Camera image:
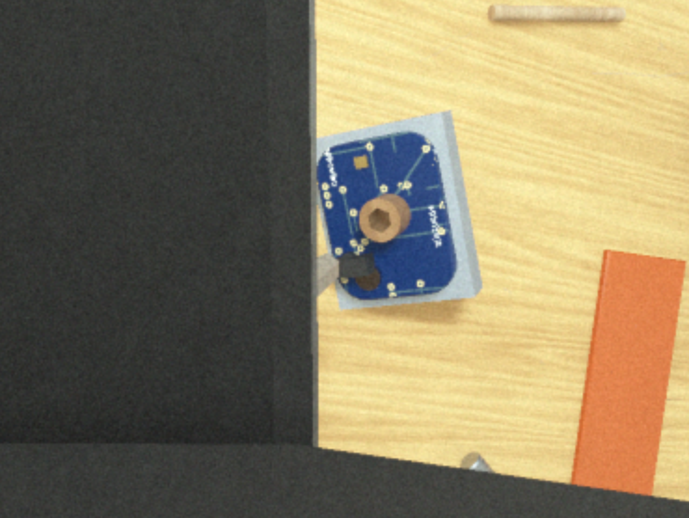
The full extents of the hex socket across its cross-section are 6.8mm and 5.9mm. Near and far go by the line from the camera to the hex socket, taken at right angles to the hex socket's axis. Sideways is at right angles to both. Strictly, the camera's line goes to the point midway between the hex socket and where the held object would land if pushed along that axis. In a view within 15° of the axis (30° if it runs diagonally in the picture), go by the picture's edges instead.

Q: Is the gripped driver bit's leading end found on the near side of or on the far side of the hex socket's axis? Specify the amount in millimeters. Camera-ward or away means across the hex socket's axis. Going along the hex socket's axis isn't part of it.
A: 4.8 mm to the near side
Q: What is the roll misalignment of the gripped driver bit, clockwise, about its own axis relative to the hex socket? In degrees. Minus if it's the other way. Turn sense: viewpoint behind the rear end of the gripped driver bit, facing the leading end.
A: 12
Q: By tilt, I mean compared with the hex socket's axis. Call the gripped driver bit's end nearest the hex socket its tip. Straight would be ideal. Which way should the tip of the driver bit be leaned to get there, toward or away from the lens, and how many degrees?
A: Toward the lens, 10°
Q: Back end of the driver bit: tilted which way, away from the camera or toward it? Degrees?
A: Toward the camera, 10°
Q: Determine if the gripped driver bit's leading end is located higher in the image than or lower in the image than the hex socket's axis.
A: lower
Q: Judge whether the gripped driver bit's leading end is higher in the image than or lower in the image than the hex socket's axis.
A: lower
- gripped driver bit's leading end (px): (326, 267)
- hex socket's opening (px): (379, 220)
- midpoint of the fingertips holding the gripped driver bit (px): (276, 299)
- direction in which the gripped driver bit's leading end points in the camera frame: [0.25, -0.18, 0.95]
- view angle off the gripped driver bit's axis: 18°
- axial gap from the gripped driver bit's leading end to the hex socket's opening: 48.1 mm
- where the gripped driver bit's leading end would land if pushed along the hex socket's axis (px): (400, 222)
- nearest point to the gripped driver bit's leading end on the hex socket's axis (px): (300, 264)
